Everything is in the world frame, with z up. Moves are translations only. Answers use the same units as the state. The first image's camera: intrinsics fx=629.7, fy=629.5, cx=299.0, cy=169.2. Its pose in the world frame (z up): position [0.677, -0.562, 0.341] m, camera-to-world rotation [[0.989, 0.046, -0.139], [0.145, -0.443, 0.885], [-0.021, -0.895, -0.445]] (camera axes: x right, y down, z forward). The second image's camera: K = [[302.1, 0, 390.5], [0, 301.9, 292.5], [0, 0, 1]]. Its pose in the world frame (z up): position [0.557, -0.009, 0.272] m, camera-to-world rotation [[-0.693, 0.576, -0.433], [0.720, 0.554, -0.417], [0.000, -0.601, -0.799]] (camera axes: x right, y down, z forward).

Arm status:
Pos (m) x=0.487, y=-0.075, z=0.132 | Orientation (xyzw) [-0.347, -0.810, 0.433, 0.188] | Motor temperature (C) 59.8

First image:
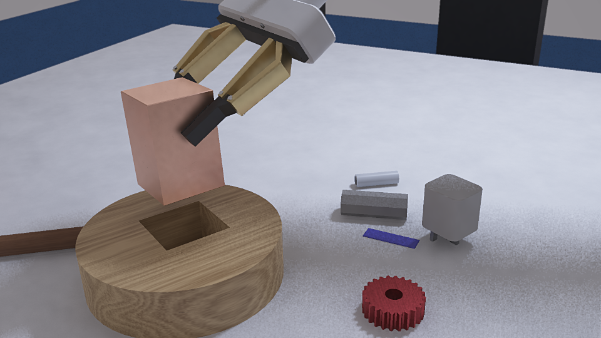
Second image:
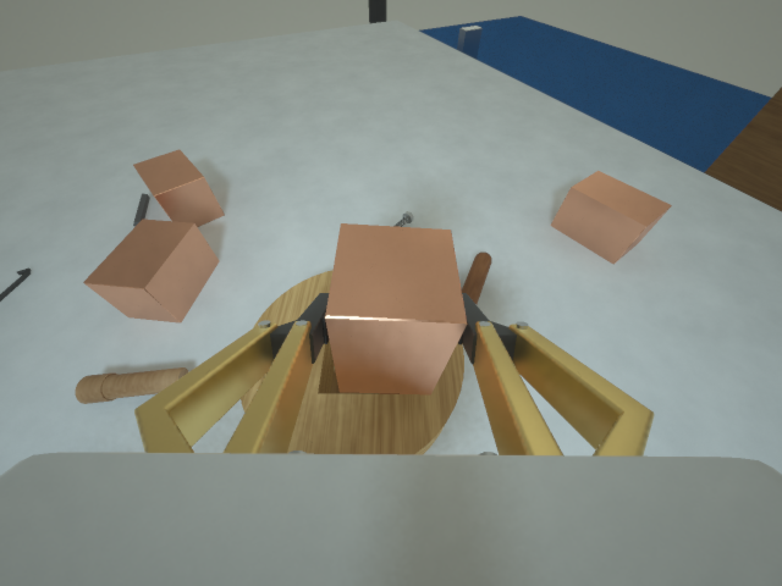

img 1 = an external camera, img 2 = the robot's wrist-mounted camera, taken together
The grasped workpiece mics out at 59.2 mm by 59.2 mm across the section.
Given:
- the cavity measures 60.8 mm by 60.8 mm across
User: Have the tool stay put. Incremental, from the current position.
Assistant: x=0.000, y=0.000, z=0.000
